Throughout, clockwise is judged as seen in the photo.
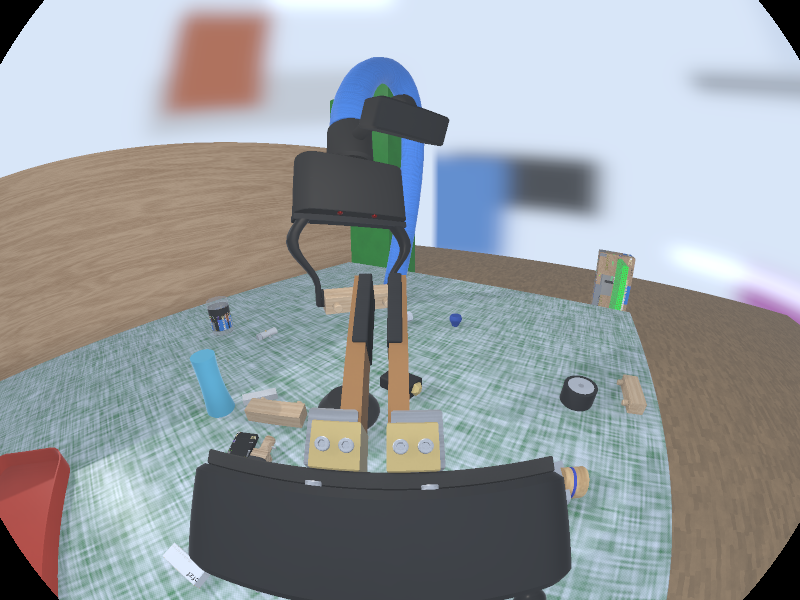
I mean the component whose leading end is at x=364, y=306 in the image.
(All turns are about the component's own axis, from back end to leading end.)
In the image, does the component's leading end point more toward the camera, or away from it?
Toward
